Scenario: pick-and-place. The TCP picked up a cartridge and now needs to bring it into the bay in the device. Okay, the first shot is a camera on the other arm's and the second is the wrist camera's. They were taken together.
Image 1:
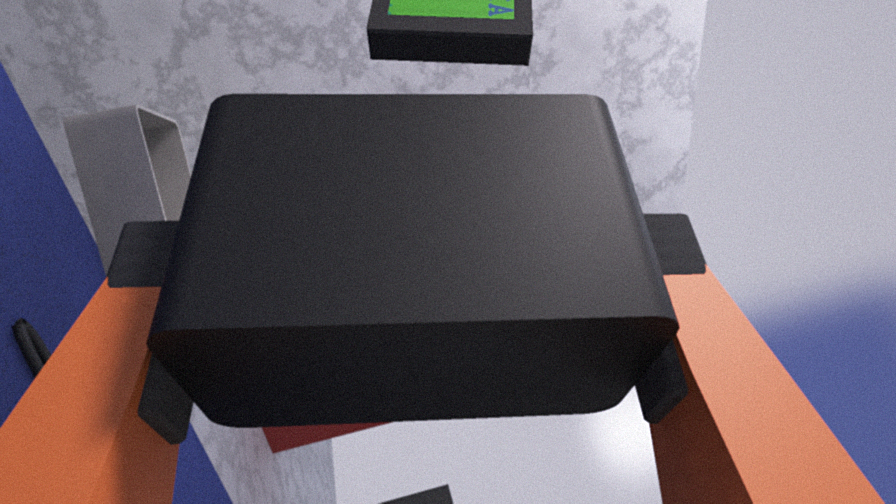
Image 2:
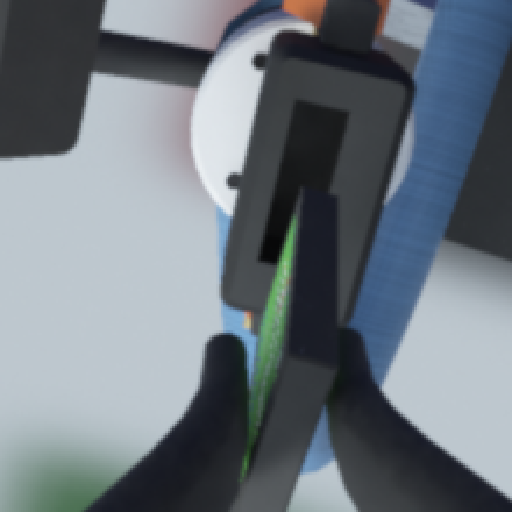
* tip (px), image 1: [449, 49]
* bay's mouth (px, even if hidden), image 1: [404, 145]
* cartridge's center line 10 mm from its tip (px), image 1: [451, 17]
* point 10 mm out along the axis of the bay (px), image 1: [403, 104]
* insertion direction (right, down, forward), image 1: [0.06, 0.82, -0.57]
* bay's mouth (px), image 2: [302, 188]
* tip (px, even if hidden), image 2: [297, 263]
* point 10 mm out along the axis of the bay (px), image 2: [304, 200]
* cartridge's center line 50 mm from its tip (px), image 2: [285, 394]
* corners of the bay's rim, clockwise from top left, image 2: [296, 99], [350, 112], [308, 272], [257, 261]
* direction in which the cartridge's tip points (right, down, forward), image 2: [0.07, -0.48, 0.87]
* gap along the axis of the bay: 26.0 mm
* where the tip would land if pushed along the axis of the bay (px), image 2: [293, 228]
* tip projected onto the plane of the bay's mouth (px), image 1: [458, 146]

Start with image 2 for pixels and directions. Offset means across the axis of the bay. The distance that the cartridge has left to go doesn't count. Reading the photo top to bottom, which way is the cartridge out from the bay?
Toward the bottom

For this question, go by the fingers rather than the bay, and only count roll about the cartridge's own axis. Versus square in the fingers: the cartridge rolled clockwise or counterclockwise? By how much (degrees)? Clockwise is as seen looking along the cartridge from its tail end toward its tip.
clockwise, 18°

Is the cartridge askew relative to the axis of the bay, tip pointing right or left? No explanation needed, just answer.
right

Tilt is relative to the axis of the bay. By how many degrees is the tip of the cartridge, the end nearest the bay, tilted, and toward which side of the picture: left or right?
4° to the right

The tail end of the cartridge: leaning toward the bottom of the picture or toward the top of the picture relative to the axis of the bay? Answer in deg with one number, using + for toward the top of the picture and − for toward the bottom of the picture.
-6

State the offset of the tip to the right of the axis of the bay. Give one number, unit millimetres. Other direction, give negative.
-1.8

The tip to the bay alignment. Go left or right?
right

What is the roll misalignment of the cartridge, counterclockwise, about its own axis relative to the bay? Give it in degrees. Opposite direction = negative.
-3

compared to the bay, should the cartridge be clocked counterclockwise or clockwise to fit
counterclockwise

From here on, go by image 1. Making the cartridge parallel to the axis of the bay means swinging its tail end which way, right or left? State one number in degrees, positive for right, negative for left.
-7

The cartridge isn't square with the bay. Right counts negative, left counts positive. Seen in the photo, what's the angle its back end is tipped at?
-7°
